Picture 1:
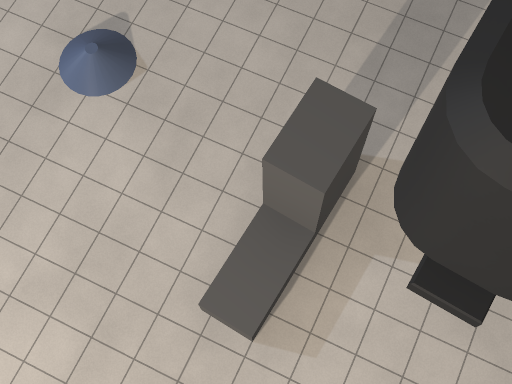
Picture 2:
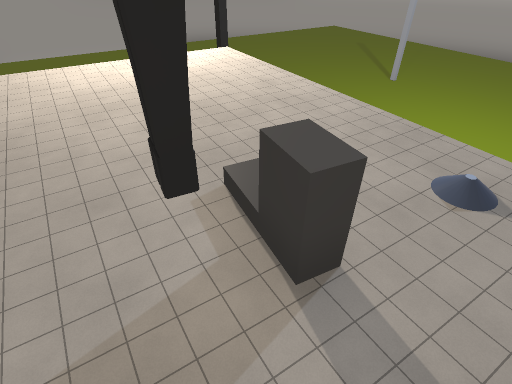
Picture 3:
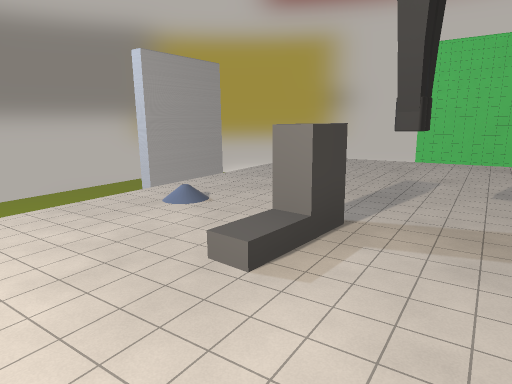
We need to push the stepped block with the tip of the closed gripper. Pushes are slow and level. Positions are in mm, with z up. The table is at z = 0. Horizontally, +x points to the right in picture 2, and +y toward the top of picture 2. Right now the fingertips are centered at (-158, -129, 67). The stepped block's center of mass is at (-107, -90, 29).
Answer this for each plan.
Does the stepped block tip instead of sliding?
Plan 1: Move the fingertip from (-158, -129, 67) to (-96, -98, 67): Yes.
